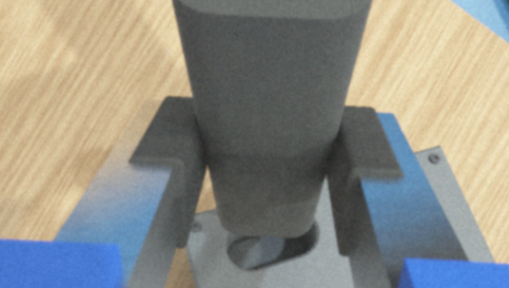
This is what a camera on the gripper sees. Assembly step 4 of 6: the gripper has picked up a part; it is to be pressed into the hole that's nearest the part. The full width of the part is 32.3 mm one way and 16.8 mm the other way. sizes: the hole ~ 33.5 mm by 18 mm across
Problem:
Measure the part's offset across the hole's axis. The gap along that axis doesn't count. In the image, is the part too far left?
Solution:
Yes

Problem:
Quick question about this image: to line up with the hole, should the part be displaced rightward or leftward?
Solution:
It should be displaced rightward.

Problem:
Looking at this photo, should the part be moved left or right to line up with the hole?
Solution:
It should be moved right.

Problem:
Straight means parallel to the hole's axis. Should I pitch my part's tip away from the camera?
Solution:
Yes.

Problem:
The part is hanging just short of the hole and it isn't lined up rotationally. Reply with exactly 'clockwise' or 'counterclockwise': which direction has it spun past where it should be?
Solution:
clockwise

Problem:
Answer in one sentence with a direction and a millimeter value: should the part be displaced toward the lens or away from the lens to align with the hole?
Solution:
It should be displaced 4.5 mm toward the lens.

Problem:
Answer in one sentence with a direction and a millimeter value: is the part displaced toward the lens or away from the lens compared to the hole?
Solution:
It is displaced 4.5 mm away from the lens.
